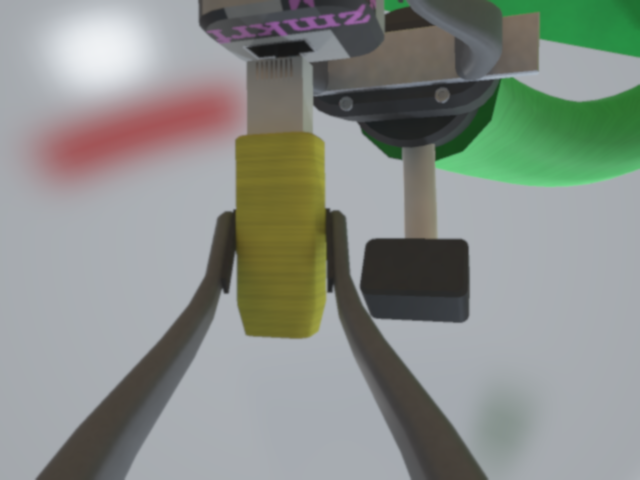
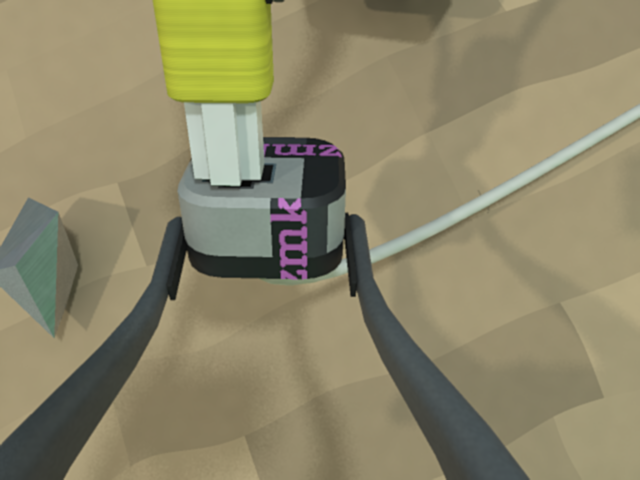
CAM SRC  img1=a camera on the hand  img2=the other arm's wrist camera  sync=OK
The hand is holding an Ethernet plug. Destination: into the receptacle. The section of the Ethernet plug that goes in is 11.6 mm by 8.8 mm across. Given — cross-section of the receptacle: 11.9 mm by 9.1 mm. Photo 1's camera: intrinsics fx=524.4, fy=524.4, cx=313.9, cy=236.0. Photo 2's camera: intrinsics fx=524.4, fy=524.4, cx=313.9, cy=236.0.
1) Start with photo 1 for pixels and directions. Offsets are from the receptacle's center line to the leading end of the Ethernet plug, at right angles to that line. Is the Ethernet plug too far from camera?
Yes

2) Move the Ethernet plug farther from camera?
No
